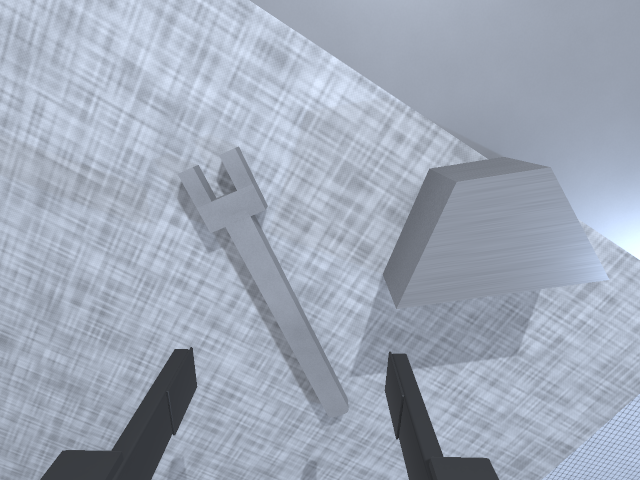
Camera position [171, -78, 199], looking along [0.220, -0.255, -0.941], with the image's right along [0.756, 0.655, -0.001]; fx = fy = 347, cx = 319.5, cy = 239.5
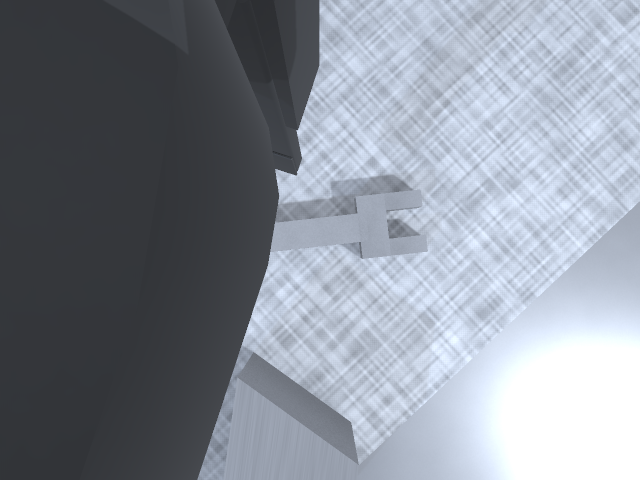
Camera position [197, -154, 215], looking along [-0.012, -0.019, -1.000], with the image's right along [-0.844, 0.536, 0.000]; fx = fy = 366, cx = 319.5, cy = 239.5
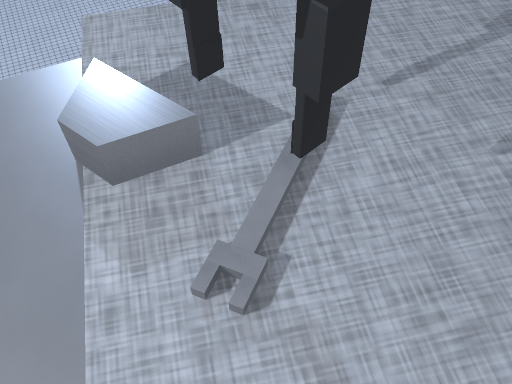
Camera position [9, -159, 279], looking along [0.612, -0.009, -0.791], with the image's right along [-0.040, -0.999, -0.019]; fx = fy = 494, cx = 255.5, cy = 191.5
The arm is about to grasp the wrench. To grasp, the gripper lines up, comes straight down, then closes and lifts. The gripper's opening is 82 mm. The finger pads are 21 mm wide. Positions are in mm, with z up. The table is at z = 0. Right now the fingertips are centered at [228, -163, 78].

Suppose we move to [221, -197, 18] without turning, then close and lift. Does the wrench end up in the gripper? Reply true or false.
false

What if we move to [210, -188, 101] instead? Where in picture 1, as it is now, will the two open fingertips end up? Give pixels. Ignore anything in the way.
[95, 422] and [315, 426]

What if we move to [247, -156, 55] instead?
[249, 346] and [414, 349]

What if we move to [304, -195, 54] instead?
[289, 444] and [434, 447]

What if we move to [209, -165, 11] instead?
[204, 274] and [341, 277]
